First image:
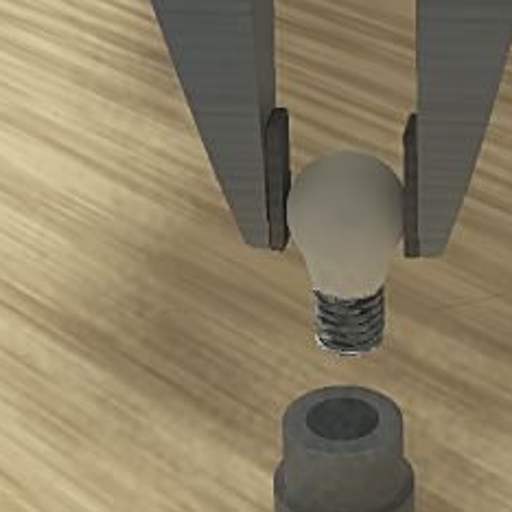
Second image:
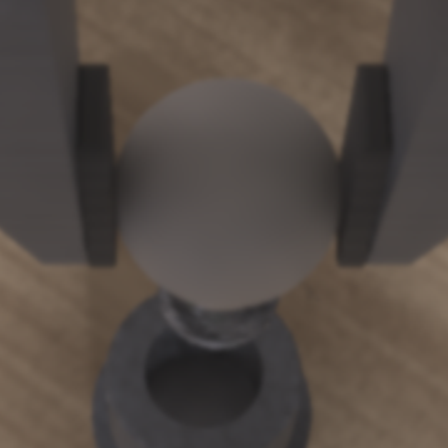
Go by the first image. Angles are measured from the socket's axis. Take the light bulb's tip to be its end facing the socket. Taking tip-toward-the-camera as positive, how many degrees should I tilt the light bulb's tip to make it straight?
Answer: 2.1 degrees
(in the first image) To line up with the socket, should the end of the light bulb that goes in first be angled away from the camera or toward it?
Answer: toward
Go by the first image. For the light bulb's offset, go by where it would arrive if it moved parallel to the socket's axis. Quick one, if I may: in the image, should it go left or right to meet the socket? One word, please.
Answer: left
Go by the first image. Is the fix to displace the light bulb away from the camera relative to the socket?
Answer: No
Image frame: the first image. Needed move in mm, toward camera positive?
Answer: 2.4 mm
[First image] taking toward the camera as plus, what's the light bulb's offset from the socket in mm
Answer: -2.4 mm
